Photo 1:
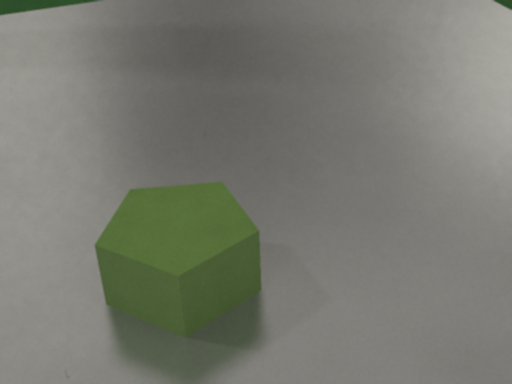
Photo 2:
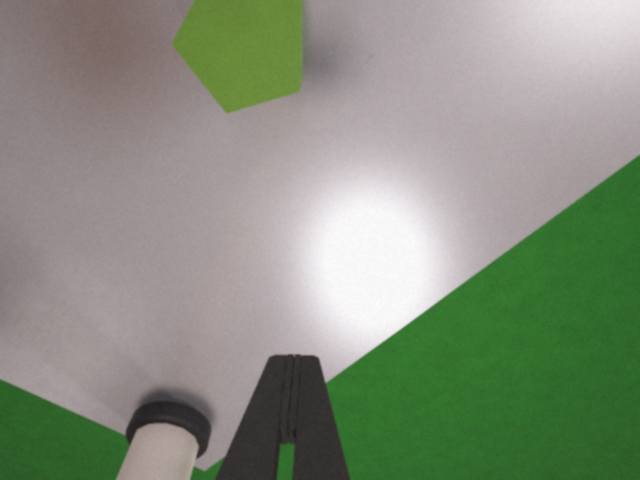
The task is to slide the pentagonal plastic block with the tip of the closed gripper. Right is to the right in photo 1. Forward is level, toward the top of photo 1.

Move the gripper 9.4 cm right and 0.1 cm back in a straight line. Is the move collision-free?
Yes
